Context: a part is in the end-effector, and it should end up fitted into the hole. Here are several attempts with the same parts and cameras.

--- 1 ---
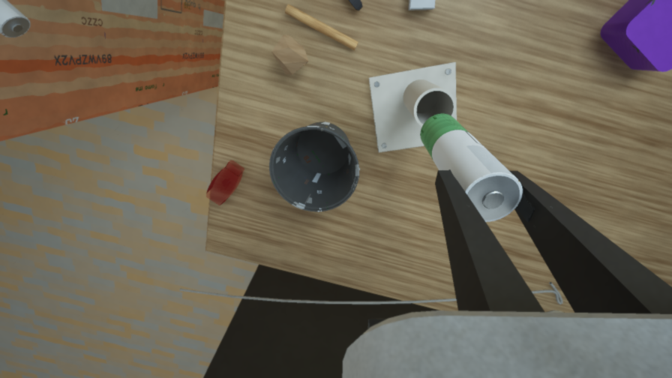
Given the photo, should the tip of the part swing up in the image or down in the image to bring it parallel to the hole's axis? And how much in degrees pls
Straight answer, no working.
6° down
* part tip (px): [439, 132]

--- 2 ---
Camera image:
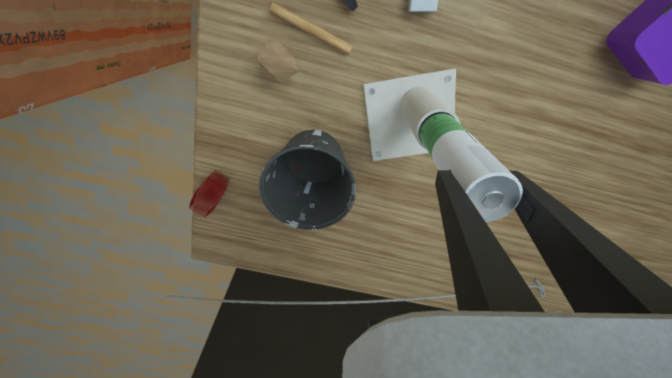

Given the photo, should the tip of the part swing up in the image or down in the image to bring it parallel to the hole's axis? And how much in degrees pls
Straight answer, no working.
0°
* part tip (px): [439, 132]

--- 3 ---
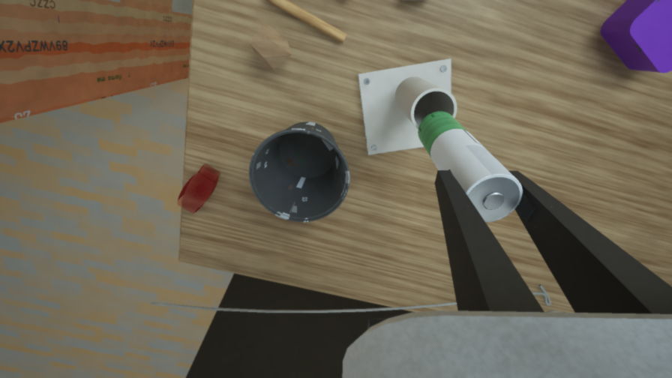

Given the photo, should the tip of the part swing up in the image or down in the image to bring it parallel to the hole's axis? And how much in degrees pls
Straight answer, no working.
6° down
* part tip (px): [436, 129]
